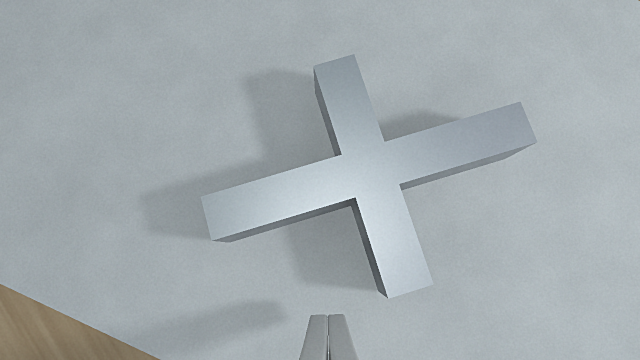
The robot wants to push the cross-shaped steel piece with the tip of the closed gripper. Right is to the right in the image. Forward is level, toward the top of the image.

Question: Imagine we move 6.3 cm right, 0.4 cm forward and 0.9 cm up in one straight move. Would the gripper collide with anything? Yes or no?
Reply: No

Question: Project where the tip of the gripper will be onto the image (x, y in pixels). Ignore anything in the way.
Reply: (495, 319)
